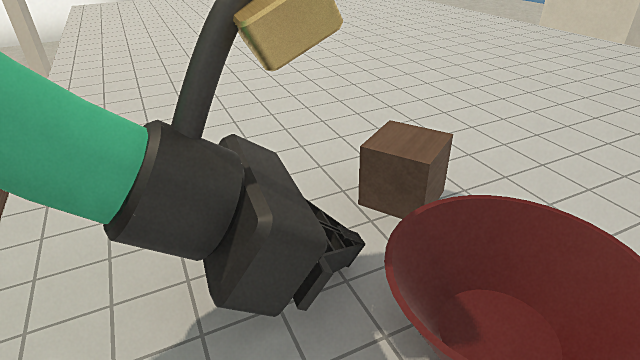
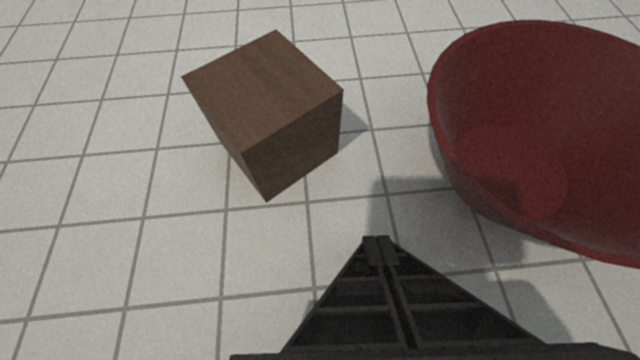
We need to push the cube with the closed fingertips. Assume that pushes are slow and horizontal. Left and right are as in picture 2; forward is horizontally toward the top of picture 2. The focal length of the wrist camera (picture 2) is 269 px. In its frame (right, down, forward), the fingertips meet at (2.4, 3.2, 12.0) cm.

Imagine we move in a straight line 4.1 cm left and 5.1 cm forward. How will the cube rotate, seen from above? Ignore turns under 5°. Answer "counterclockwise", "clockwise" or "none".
none

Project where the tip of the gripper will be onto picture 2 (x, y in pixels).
(289, 154)
